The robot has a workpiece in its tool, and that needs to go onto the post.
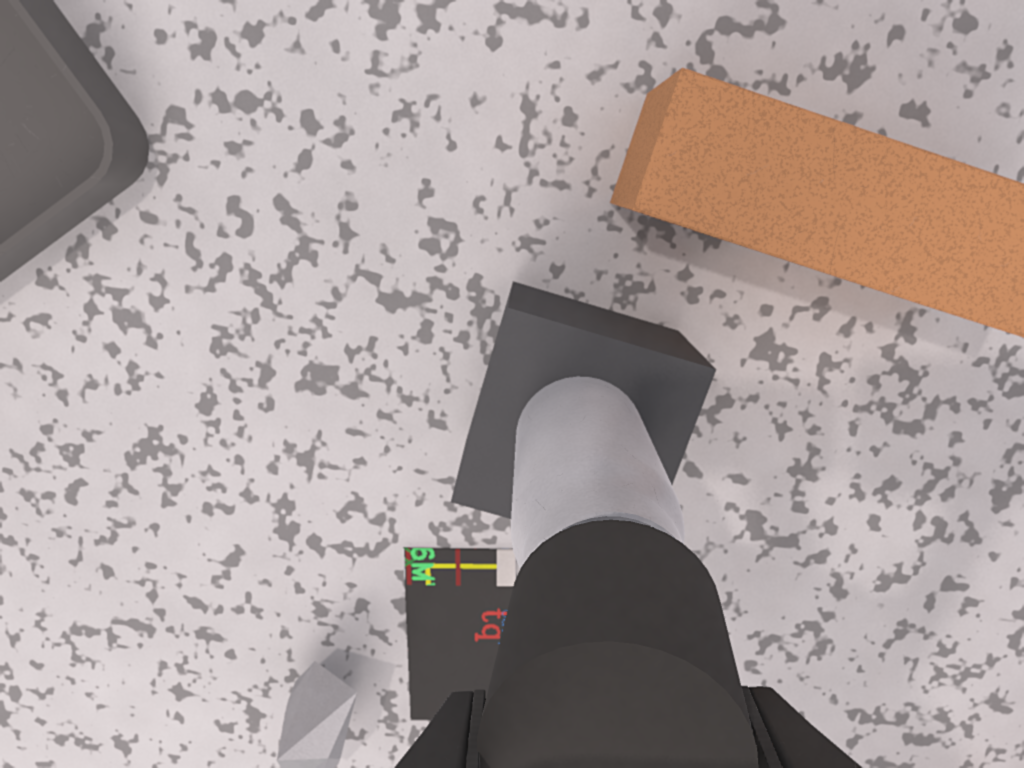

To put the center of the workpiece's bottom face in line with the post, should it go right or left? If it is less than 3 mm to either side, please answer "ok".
ok
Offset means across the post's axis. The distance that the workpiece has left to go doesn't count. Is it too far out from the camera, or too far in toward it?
Too far in toward the camera, 1.0 mm.
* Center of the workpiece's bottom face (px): (613, 614)
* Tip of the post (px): (608, 593)
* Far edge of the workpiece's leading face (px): (630, 701)
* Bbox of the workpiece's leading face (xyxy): [511, 519, 721, 702]
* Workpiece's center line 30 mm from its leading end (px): (613, 752)
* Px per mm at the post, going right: 5.8
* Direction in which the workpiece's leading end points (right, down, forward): [0.13, -0.28, 0.95]
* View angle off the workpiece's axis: 33°
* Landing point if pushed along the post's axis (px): (608, 587)
